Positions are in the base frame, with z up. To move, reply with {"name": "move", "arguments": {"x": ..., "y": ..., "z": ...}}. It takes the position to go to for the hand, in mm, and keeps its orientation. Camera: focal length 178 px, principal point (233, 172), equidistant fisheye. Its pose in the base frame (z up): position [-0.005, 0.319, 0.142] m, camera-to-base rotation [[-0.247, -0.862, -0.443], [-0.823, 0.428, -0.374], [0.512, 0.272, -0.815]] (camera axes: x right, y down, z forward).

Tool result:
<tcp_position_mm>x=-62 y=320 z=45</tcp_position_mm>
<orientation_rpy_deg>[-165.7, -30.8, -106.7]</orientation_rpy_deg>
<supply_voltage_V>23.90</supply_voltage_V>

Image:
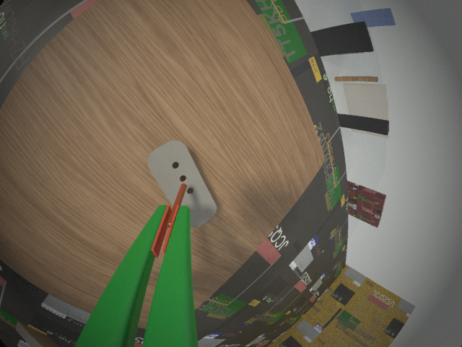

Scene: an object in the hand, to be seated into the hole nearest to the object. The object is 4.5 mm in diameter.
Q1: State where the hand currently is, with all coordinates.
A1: x=-62 y=320 z=45
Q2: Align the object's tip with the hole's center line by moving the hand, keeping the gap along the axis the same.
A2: {"name": "move", "arguments": {"x": -61, "y": 317, "z": 45}}
